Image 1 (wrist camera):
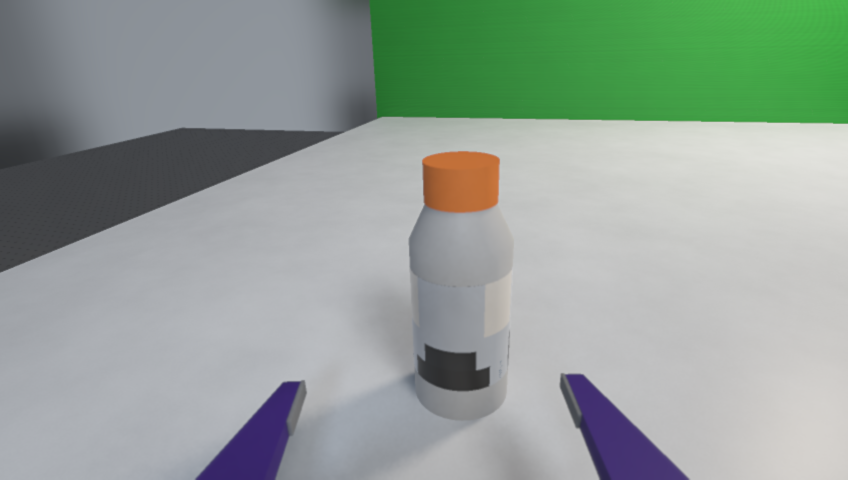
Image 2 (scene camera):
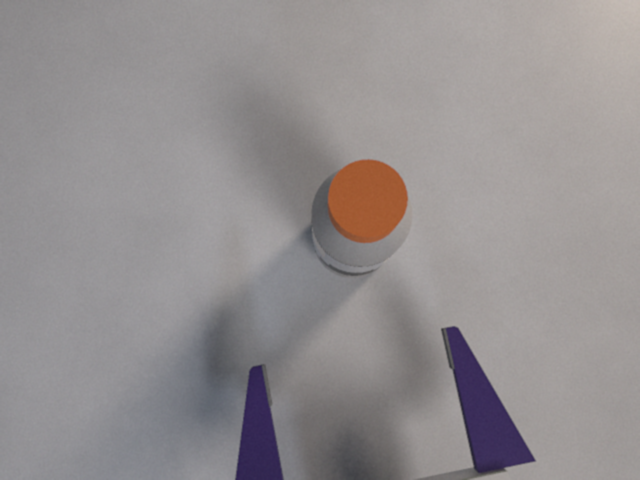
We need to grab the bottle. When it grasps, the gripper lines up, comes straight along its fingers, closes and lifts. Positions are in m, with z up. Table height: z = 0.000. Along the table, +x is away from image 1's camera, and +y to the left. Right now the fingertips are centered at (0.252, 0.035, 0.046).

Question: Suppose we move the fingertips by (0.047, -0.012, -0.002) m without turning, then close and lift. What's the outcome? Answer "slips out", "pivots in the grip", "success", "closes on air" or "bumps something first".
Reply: success
